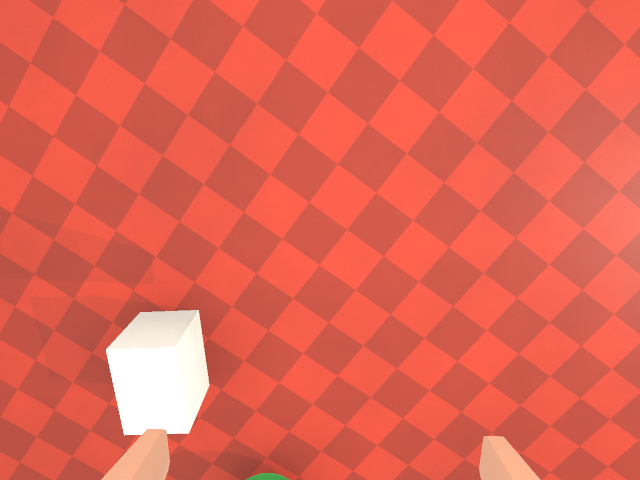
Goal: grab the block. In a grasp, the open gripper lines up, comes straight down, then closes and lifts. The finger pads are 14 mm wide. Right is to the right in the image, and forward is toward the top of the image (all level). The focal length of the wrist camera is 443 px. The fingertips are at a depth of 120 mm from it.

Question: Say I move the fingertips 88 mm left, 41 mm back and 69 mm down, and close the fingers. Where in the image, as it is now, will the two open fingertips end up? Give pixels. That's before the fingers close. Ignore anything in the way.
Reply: [36, 407] and [224, 410]

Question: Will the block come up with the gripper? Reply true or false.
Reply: true

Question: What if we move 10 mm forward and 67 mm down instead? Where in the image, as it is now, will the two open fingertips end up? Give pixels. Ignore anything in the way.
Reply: [222, 306] and [430, 309]
